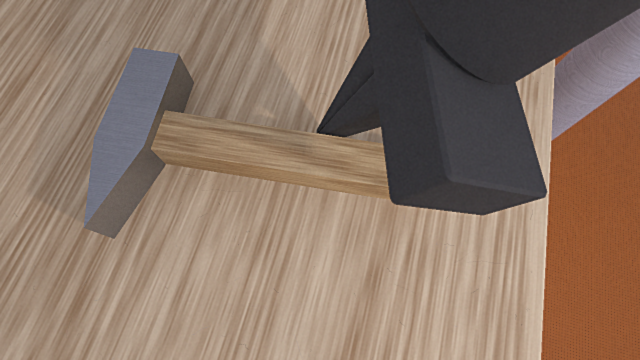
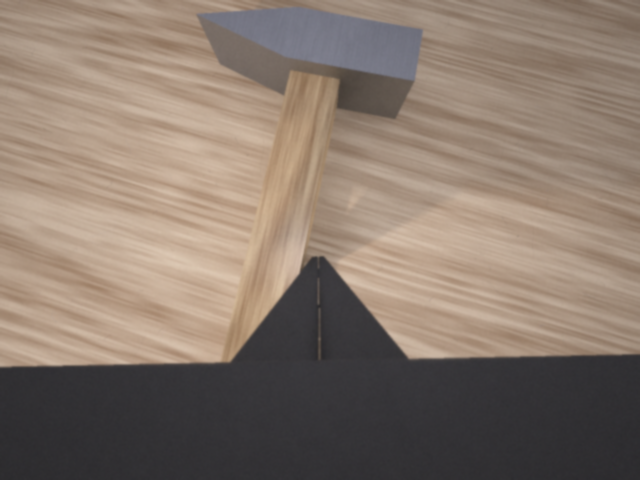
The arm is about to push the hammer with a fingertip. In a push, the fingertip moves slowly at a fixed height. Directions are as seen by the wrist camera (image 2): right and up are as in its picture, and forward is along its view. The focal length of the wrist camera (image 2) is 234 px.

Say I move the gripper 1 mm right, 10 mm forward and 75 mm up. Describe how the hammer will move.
It slides, and turns clockwise by about 15° (seen from above).

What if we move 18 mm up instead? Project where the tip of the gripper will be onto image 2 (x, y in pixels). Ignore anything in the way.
[318, 231]

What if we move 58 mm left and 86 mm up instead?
[217, 112]

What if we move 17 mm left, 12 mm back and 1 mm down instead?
[285, 267]

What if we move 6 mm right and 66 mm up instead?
[328, 148]

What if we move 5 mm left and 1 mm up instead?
[310, 261]
